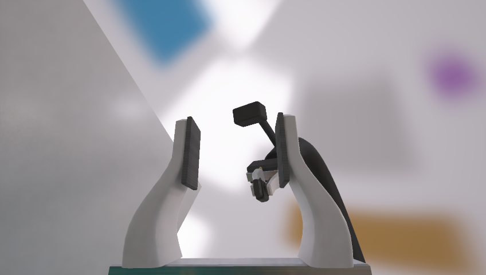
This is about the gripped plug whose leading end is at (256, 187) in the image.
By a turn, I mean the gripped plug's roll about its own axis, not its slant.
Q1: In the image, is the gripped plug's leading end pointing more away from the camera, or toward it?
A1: toward
